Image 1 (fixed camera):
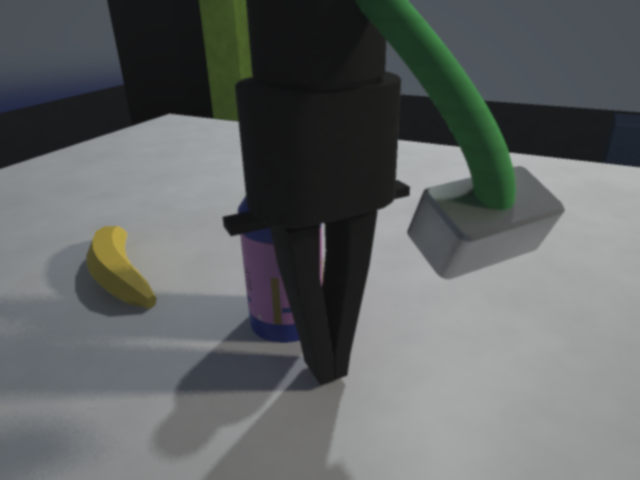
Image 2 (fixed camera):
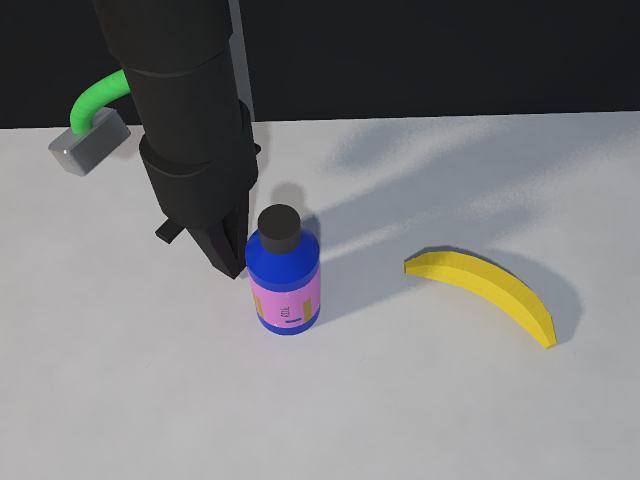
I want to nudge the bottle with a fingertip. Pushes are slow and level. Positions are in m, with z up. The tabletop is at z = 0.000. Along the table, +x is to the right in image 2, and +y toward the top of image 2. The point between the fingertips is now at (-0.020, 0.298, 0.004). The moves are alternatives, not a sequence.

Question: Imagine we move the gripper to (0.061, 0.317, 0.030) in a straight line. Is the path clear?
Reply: No

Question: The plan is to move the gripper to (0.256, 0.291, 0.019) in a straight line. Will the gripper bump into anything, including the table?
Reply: Yes
